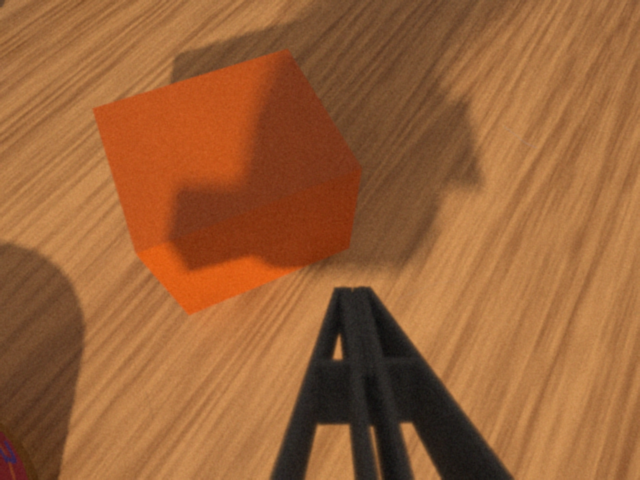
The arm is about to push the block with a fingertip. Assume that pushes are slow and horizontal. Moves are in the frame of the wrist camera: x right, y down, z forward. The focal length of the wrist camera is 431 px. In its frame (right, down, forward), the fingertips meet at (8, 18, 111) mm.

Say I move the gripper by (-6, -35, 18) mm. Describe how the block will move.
It slides, and turns counterclockwise by about 20° (seen from above).
